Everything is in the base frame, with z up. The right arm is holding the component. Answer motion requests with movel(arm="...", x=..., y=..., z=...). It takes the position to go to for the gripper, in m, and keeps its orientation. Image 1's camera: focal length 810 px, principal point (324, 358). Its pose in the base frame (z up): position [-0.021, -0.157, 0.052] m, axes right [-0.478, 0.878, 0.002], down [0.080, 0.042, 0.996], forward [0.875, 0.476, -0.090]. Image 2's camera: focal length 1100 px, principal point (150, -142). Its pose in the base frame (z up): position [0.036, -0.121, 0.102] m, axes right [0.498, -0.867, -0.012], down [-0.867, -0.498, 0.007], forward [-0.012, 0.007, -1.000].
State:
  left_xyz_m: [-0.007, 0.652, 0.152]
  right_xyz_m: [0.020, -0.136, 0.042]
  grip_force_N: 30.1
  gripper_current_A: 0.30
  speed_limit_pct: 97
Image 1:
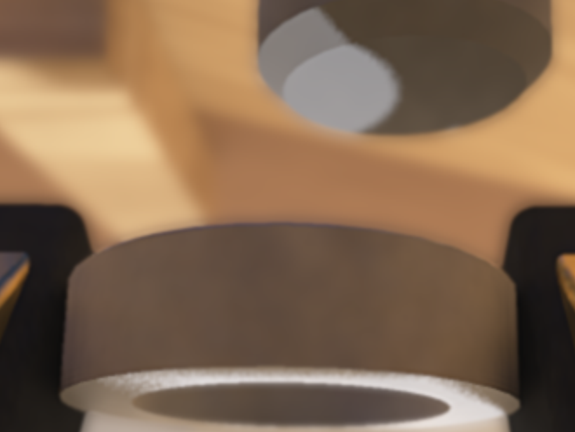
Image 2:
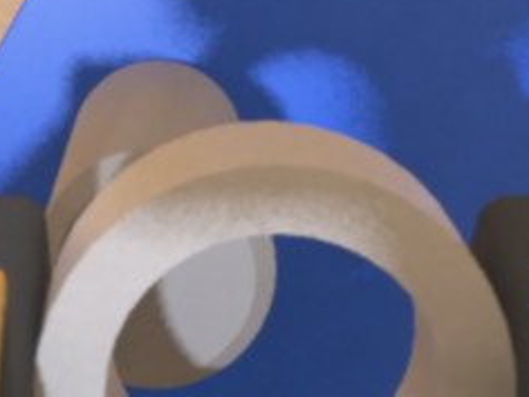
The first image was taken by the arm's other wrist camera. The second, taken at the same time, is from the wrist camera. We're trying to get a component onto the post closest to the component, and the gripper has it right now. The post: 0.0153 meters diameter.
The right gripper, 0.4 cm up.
movel(arm="right", x=0.020, y=-0.136, z=0.046)
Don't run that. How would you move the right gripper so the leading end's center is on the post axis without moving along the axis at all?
movel(arm="right", x=0.016, y=-0.132, z=0.042)
